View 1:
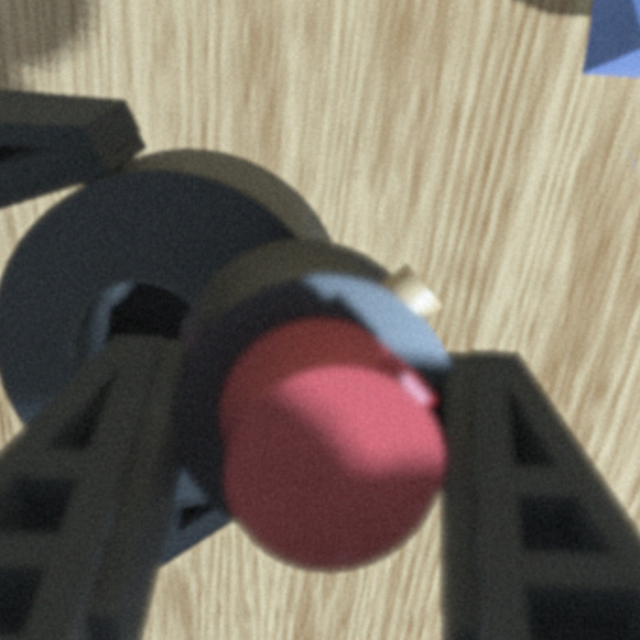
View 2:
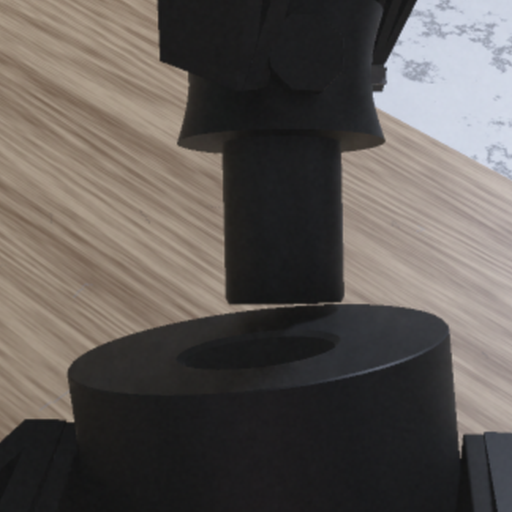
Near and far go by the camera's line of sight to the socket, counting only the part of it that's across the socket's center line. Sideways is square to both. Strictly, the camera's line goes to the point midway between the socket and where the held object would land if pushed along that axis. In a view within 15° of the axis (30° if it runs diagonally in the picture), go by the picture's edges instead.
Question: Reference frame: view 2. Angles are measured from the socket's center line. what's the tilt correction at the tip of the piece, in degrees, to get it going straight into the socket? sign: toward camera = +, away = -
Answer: -8.4°

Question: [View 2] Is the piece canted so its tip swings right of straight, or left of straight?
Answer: Left

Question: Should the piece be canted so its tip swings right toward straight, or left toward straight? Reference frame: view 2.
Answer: Right

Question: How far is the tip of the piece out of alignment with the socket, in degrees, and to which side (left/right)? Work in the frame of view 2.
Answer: 5.2 degrees, left

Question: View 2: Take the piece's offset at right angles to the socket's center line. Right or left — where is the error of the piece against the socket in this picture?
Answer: Right

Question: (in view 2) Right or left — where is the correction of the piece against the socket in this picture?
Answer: Left

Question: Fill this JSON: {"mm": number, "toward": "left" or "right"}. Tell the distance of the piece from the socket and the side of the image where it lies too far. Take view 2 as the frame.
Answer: {"mm": 4, "toward": "right"}

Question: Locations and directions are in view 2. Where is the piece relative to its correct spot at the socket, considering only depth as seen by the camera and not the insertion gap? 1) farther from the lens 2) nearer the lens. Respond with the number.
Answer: 1

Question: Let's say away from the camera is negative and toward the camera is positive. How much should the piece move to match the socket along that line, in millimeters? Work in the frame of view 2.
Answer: +19 mm
